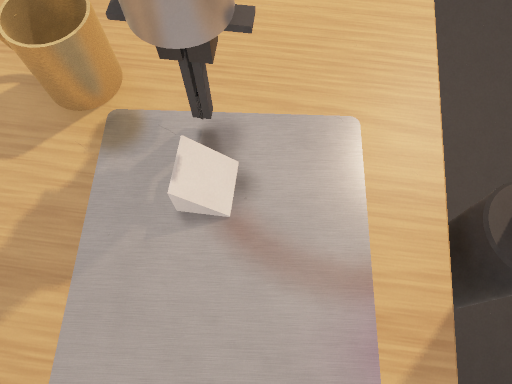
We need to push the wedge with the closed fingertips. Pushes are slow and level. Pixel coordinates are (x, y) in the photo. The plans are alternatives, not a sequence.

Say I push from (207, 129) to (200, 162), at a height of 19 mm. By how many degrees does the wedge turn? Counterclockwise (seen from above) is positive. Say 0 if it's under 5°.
0

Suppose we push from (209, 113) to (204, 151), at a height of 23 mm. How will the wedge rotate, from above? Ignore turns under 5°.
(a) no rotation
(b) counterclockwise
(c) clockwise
a

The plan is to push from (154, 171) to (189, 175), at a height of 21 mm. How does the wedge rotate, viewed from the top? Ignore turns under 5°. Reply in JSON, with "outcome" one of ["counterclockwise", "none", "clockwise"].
{"outcome": "none"}

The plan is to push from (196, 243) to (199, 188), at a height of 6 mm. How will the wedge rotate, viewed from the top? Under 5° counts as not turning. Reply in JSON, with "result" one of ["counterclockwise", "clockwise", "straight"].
{"result": "straight"}

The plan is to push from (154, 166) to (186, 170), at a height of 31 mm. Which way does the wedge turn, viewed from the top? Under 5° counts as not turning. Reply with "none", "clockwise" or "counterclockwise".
none

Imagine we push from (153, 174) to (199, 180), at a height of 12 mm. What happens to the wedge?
It slides along with almost no turn.

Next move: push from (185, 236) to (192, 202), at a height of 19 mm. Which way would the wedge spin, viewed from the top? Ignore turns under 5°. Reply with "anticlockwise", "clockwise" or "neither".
neither
